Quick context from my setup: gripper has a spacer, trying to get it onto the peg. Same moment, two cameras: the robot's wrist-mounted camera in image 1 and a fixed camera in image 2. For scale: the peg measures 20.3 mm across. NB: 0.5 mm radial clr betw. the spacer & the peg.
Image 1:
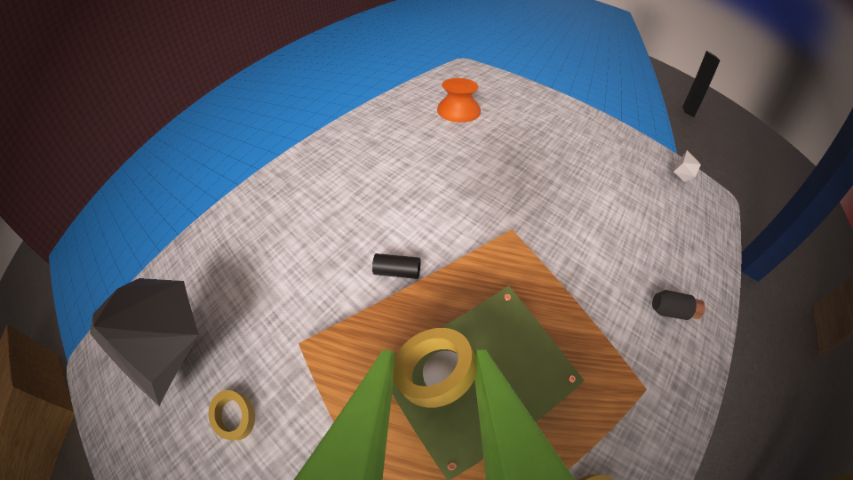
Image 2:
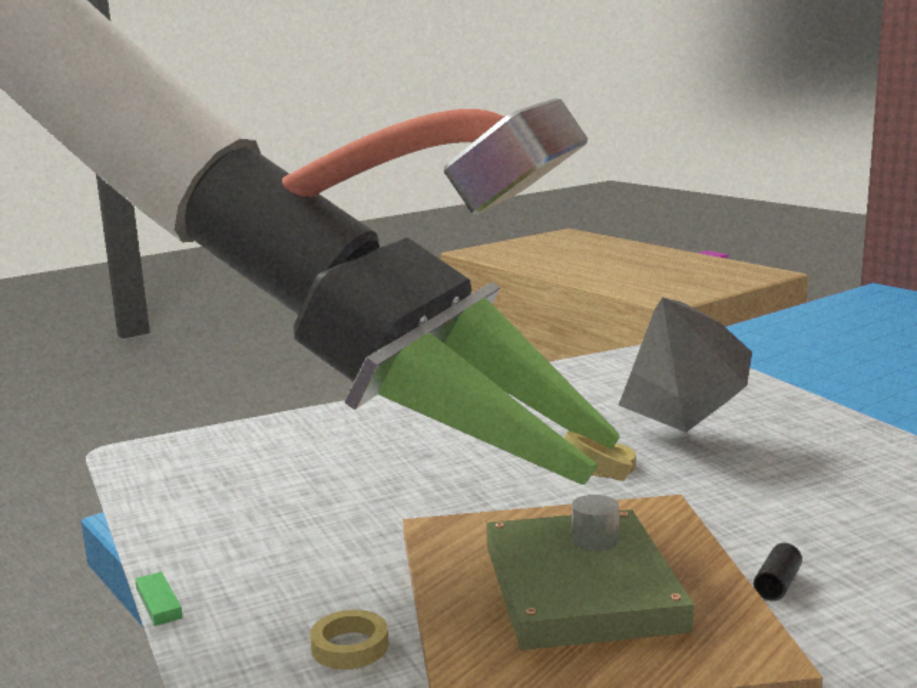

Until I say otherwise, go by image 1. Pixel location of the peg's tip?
[445, 372]

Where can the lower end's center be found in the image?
[437, 371]

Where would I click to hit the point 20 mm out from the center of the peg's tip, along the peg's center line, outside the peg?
[447, 362]

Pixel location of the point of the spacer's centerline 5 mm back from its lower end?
[433, 365]

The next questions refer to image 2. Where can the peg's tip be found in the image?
[595, 504]

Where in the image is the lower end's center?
[591, 464]

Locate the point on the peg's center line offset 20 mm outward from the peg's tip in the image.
[595, 462]

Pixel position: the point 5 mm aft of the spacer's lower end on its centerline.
[596, 454]

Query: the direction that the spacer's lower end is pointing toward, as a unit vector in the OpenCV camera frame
[-0.42, 0.90, 0.10]

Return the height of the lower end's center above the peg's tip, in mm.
16.9 mm

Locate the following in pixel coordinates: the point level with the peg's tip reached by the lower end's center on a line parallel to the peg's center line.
[591, 499]

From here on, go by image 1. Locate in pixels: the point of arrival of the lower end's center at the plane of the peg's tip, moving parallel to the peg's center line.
[437, 378]

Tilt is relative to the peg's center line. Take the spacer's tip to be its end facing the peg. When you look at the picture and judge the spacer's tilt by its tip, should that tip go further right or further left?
The tip should go further left.

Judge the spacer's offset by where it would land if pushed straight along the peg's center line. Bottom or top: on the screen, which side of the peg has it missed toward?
bottom

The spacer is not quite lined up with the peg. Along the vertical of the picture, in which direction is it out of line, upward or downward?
Downward

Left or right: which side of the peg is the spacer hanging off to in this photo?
left

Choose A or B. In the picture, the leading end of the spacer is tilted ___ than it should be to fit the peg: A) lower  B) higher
A

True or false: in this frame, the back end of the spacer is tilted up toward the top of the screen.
True

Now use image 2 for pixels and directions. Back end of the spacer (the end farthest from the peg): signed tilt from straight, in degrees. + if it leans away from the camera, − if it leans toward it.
14.5°

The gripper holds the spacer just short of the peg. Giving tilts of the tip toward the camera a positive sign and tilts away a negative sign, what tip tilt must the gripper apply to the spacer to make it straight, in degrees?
-14.5°
